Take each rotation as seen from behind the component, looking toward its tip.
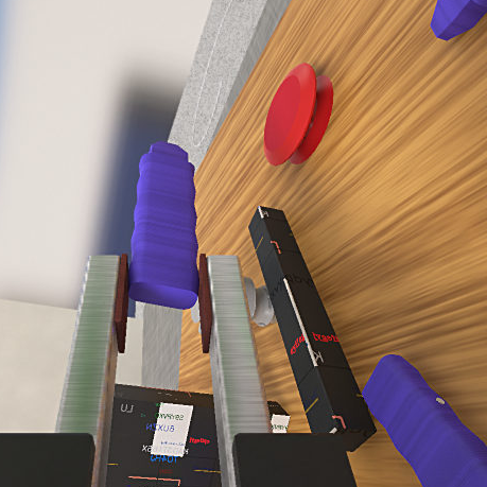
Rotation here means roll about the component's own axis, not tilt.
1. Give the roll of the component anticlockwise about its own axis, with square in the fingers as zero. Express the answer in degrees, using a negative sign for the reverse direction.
-15
